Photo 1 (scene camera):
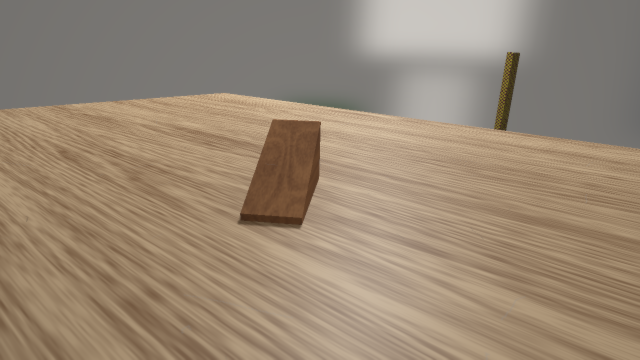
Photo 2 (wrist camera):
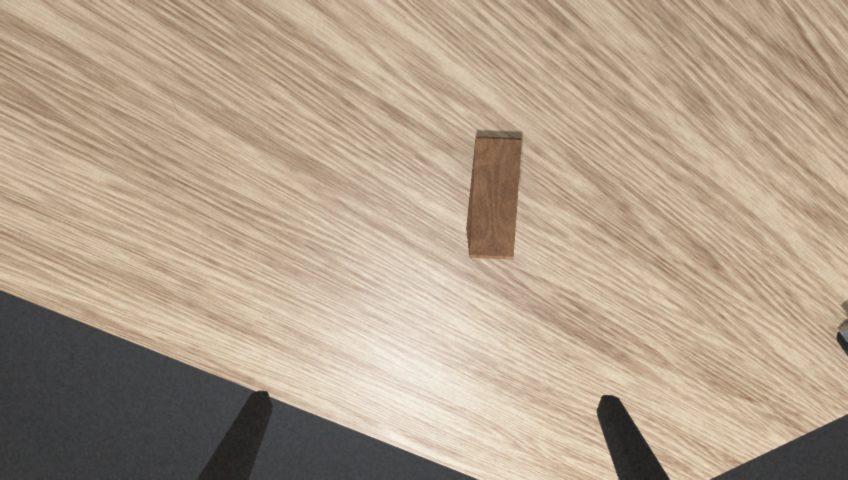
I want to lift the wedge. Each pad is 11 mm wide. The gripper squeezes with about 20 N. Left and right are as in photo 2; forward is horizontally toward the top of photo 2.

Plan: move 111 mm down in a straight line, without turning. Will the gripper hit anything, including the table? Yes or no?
No
